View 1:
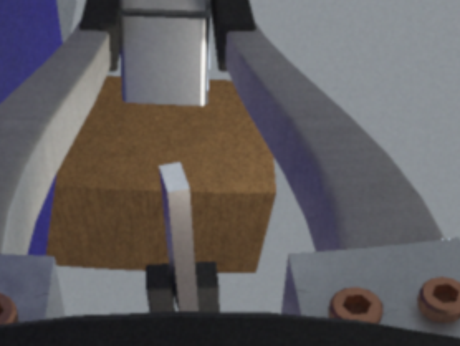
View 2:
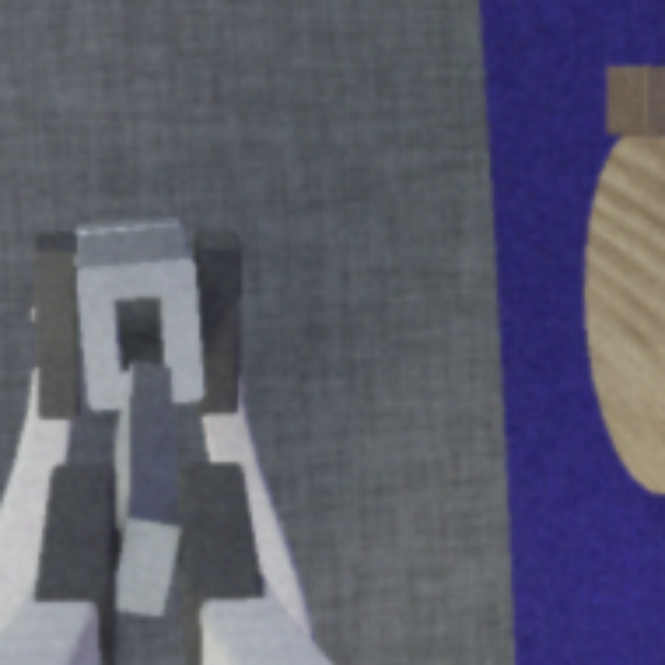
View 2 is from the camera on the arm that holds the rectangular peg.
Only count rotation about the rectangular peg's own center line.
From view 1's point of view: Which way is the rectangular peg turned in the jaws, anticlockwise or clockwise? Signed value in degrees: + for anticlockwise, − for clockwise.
12
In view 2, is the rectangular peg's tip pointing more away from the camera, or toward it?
Away
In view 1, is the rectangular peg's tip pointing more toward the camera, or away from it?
Toward
